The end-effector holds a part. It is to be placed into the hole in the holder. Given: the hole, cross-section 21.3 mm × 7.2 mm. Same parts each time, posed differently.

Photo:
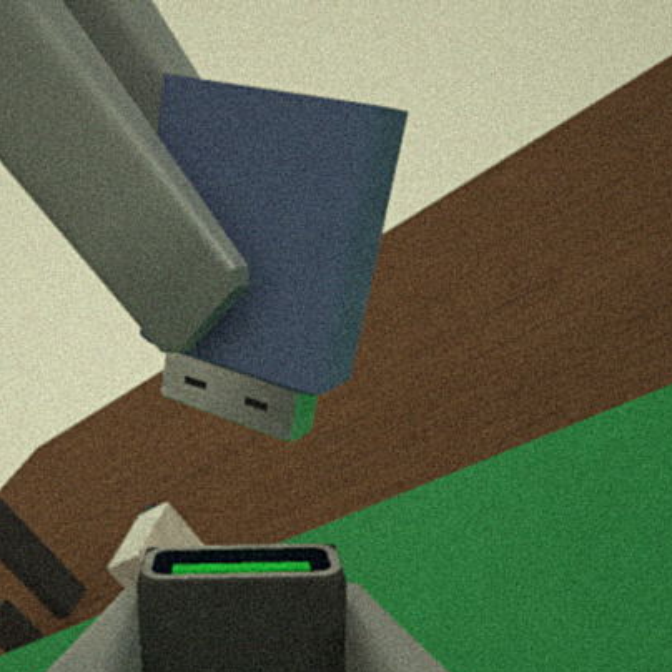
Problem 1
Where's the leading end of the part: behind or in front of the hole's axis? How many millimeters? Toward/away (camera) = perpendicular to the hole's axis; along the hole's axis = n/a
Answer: behind, 13.2 mm

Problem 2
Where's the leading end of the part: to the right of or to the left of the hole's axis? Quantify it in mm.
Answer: left, 0.4 mm

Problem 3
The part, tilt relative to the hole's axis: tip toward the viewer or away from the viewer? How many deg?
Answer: away, 10°
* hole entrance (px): (241, 560)
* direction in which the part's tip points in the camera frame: [-0.14, 0.90, 0.42]

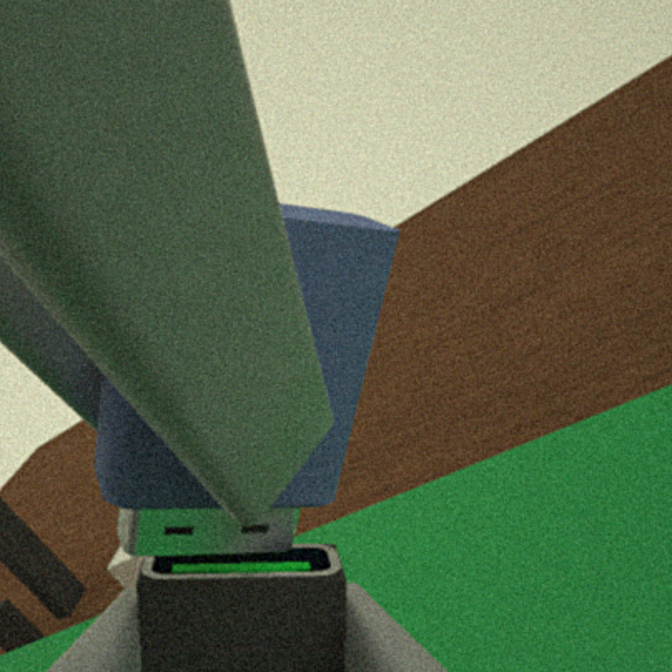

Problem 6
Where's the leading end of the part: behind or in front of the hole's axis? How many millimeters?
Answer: in front, 0.3 mm

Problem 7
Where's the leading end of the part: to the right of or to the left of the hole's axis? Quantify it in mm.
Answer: left, 4.2 mm

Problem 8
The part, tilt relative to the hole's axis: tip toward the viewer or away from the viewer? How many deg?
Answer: away, 9°
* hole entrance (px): (241, 560)
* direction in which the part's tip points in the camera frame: [-0.16, 0.90, 0.41]

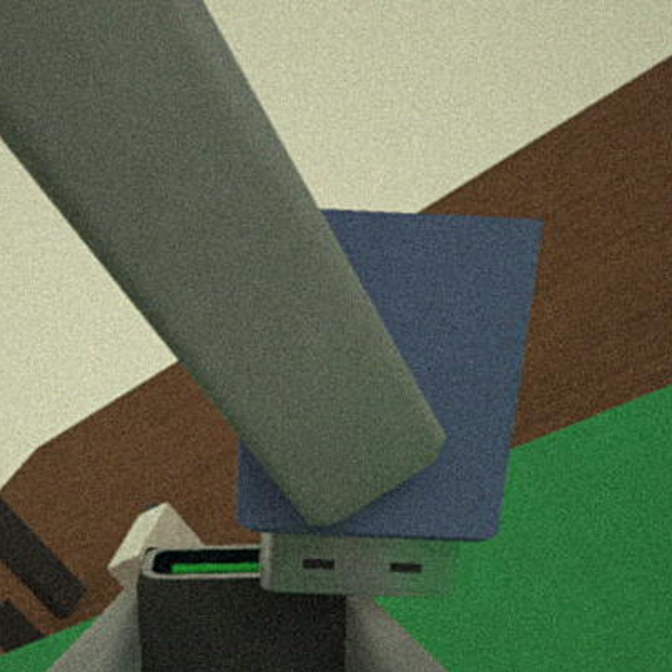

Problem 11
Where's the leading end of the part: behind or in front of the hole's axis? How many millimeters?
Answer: in front, 7.6 mm

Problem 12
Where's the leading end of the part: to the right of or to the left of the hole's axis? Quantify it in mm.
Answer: right, 13.0 mm

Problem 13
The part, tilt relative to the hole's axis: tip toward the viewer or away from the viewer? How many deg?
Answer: toward, 2°
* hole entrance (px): (241, 560)
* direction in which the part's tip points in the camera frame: [-0.05, 0.97, 0.25]

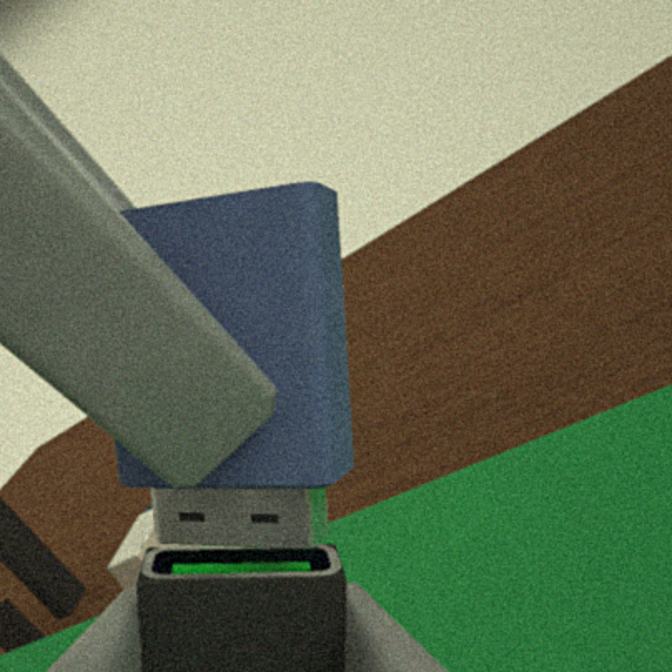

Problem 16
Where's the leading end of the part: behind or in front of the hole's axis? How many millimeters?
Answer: 0.0 mm

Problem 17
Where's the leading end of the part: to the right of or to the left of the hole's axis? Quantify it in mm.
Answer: 0.0 mm

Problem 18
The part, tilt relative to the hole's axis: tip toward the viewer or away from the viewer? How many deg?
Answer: toward, 6°
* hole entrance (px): (241, 560)
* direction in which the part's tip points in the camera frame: [0.08, 0.98, 0.16]
